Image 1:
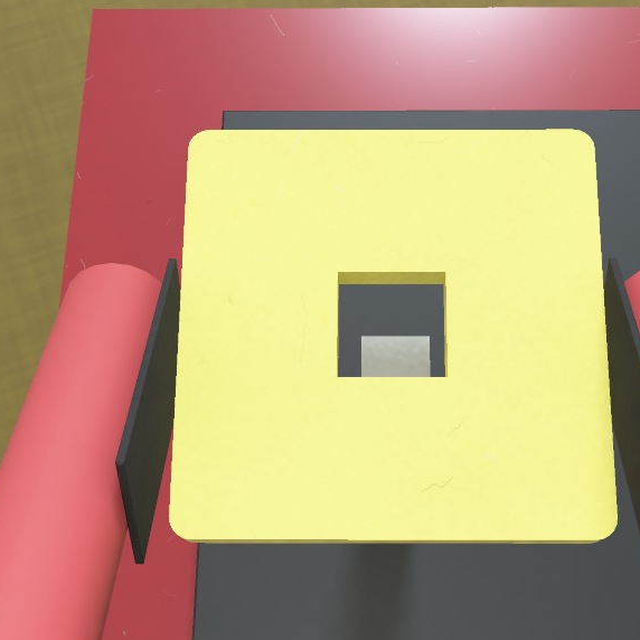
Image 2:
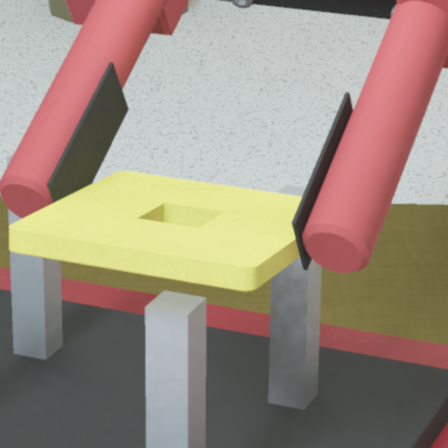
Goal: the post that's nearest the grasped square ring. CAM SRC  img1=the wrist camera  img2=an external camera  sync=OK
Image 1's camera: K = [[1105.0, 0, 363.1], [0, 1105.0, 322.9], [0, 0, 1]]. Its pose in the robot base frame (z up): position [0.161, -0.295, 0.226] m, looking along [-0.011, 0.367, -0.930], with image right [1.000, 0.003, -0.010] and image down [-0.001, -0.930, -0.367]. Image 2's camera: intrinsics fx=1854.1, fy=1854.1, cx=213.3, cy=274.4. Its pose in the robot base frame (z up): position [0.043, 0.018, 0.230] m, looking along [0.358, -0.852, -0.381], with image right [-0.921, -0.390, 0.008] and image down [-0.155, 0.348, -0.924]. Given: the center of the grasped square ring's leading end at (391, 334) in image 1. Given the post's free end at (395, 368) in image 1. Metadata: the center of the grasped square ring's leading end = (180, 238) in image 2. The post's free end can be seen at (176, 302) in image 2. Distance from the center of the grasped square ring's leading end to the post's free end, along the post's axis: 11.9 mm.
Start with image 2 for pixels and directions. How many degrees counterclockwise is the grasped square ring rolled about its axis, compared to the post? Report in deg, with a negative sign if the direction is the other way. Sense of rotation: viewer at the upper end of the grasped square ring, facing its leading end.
0
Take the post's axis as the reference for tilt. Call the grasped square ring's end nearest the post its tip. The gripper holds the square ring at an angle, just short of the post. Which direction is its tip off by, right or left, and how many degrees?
Left, 2 degrees
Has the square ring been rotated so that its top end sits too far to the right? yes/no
yes
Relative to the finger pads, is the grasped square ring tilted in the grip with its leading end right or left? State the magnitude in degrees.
0 deg
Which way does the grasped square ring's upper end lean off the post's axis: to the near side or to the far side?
Far side
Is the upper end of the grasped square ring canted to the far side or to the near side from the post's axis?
Far side
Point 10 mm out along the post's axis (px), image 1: (397, 337)
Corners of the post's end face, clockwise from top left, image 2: (145, 306), (164, 290), (206, 297), (187, 314)
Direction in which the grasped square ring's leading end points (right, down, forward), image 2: [-0.04, 0.95, 0.30]
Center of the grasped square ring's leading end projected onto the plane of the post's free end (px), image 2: (180, 302)
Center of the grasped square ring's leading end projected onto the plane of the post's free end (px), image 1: (390, 370)
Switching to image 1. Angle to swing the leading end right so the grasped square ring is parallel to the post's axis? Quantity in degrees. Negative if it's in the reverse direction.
0
